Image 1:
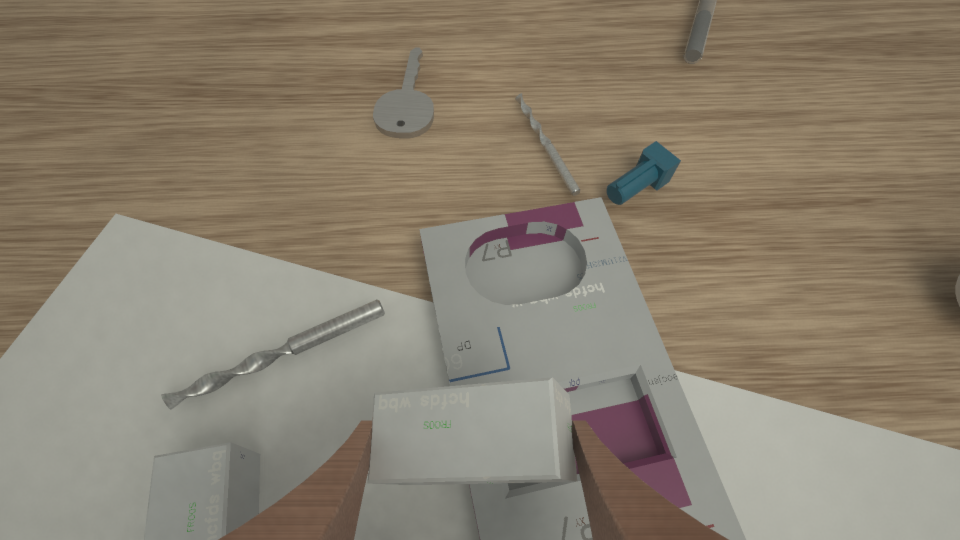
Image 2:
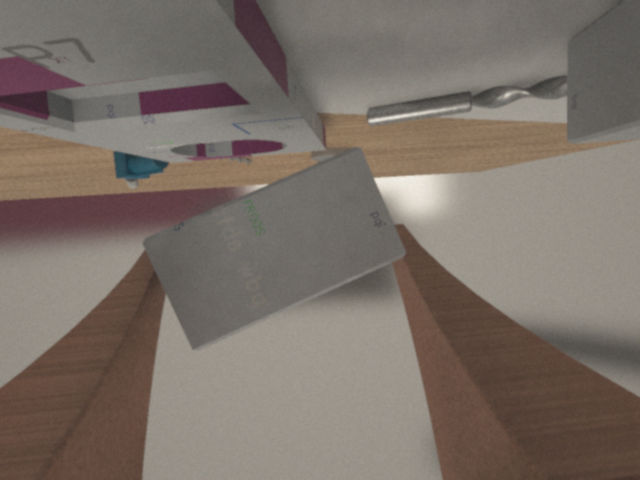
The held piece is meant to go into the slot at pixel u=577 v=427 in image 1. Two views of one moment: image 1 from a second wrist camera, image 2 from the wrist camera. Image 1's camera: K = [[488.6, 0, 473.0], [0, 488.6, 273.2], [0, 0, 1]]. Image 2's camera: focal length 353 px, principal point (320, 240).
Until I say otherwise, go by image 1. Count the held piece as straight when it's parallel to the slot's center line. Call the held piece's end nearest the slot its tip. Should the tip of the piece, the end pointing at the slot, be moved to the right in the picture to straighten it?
No
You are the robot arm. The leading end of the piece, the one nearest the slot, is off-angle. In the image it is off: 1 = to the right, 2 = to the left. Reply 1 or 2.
1
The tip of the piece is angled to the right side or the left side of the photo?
It is angled to the right side.
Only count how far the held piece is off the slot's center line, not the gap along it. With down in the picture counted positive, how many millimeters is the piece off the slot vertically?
7.9 mm
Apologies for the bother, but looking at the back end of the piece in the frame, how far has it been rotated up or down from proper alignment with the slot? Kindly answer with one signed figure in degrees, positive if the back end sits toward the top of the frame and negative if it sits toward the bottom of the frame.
-4°
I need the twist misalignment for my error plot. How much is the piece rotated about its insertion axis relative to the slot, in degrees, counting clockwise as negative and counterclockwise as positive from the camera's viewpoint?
-12°
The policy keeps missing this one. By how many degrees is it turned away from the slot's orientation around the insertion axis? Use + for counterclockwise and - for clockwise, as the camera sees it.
-12°
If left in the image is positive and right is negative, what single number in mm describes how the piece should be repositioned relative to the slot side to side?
-28.5 mm
